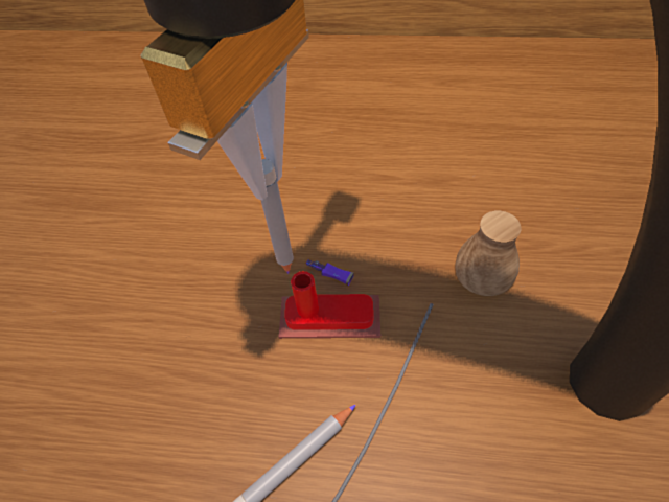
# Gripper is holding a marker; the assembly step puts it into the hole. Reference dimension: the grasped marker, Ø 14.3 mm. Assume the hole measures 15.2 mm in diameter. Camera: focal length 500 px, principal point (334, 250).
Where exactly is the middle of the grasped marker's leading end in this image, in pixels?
(288, 272)
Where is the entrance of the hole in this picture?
(302, 280)
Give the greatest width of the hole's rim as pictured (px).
17 px
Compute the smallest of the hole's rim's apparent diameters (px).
14 px
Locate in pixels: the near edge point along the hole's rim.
(304, 287)
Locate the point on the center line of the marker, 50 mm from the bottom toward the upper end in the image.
(280, 238)
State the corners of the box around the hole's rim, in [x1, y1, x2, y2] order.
[294, 273, 310, 287]
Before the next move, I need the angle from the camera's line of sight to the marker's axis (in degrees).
33.7°
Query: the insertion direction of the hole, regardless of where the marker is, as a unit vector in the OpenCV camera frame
[0.05, 0.58, 0.82]
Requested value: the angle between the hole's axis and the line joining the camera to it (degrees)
32.5°
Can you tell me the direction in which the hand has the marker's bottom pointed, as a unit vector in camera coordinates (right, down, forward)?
[0.05, 0.58, 0.82]
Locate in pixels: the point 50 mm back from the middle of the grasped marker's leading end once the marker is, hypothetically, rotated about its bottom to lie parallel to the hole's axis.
(280, 238)
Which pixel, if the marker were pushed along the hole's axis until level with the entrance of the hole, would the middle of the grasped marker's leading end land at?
(290, 280)
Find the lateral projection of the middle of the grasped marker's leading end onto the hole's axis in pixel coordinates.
(300, 272)
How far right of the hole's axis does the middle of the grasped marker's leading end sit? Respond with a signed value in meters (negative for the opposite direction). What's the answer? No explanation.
-0.0107
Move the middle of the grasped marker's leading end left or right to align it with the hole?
Right
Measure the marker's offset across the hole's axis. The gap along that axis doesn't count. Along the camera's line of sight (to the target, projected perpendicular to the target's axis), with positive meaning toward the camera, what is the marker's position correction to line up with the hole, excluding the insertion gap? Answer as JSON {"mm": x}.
{"mm": 2.6}
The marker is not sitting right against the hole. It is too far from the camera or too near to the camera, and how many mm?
Too far from the camera, by 2.6 mm.
